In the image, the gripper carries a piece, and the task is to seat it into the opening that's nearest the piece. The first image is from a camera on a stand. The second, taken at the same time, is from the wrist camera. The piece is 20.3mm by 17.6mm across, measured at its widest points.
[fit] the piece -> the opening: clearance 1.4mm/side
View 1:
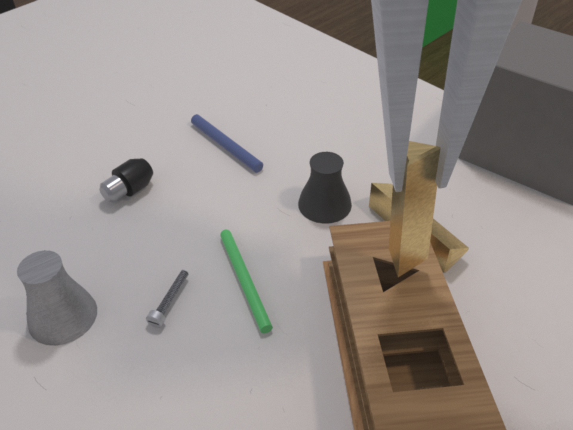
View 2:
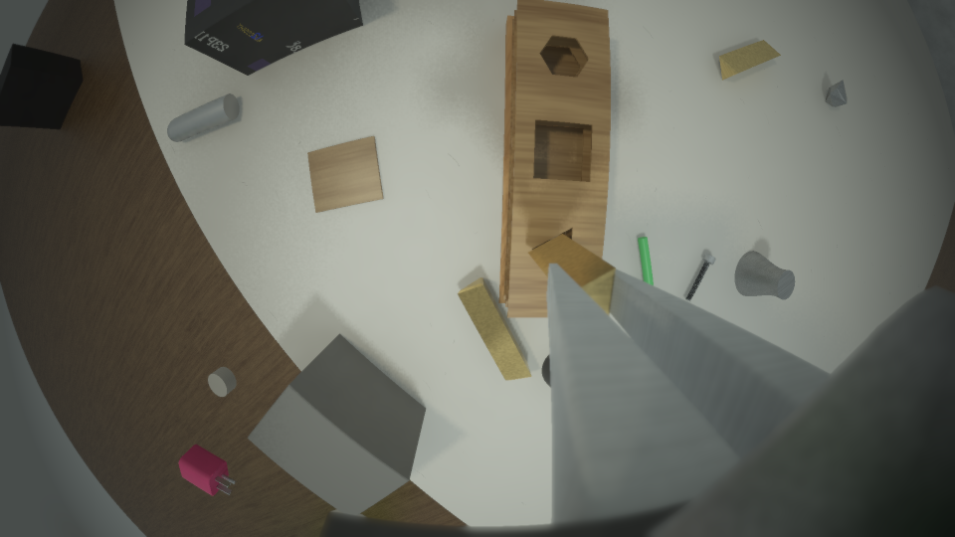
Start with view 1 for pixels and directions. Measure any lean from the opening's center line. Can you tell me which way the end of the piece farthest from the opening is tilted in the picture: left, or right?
Left
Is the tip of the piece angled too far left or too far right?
Too far right
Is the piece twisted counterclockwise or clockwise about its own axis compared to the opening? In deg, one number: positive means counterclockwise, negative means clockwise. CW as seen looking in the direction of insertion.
0
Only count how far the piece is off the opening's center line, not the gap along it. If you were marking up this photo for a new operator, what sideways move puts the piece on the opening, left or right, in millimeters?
Left, 5.6 mm
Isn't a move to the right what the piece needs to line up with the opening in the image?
No
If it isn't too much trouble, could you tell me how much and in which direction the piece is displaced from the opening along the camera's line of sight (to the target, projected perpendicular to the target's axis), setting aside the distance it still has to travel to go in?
2.1 mm away from the camera
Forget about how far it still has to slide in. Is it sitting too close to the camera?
No
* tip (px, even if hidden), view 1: [404, 263]
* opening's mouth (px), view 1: [391, 272]
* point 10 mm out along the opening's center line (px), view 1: [393, 258]
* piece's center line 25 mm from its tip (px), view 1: [408, 225]
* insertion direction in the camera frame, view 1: [0.02, 0.76, 0.65]
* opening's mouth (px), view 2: [558, 249]
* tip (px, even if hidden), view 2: [549, 252]
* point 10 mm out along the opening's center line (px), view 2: [562, 254]
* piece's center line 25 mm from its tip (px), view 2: [562, 264]
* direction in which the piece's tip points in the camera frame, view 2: [-0.04, -0.25, 0.97]
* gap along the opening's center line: 6.1 mm
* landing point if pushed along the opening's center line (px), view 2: [547, 249]
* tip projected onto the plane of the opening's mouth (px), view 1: [403, 271]
